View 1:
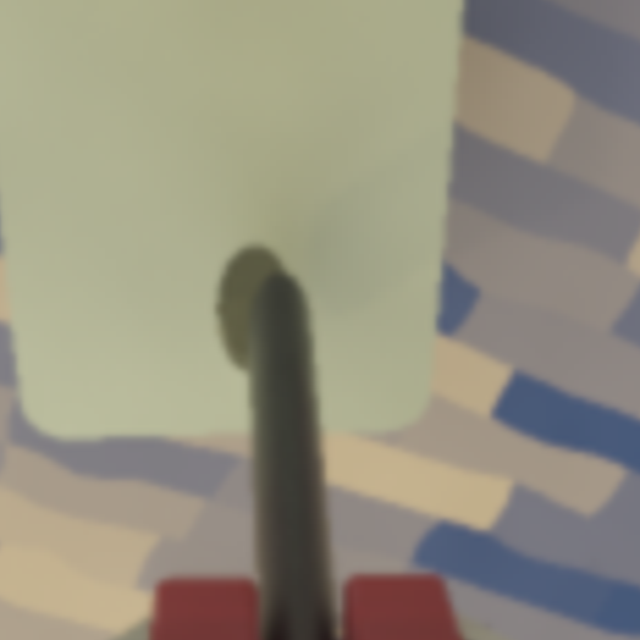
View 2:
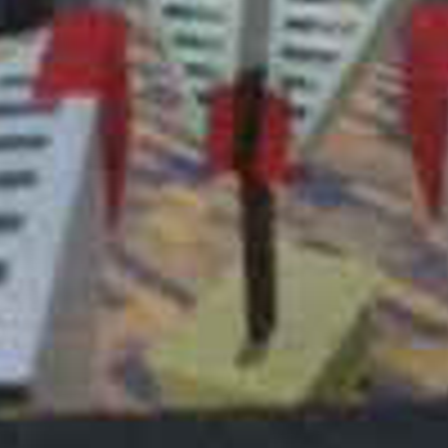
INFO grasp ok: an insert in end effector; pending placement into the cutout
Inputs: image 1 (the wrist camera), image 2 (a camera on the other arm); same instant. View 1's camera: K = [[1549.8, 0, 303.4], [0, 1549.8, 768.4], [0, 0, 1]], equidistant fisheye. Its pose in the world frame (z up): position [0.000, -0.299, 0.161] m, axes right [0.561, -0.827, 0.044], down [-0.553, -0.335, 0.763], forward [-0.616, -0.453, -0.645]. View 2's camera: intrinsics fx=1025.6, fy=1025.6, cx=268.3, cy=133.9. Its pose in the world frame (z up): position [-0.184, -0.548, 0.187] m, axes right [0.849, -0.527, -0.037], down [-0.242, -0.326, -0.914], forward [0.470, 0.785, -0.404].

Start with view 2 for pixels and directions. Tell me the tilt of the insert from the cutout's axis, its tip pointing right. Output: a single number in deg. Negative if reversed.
0
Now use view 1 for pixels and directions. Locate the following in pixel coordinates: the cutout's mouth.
[254, 311]
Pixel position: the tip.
[279, 334]
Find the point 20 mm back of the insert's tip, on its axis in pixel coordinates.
[287, 456]
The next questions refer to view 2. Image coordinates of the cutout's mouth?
[253, 351]
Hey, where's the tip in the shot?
[263, 329]
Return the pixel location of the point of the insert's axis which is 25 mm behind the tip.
[259, 247]
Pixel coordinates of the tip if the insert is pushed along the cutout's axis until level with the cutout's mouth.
[263, 350]
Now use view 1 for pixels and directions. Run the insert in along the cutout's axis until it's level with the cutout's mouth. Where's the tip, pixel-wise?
[277, 299]
